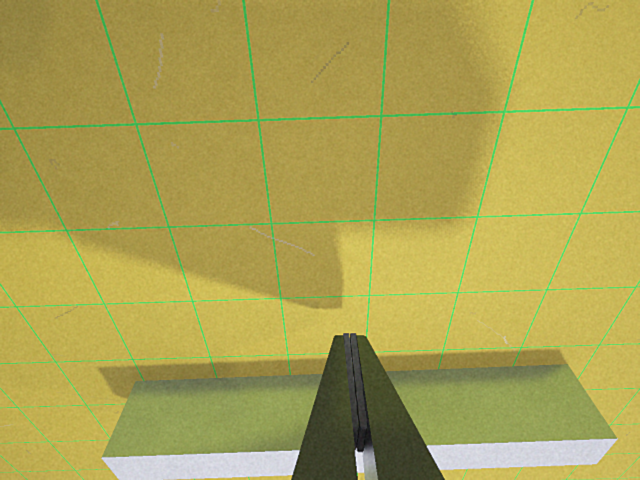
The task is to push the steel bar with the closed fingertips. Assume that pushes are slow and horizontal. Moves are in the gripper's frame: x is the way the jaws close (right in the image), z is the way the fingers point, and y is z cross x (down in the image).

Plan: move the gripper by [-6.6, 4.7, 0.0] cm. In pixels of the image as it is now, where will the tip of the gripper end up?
[153, 433]

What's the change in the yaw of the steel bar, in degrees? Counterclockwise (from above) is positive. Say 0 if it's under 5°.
9
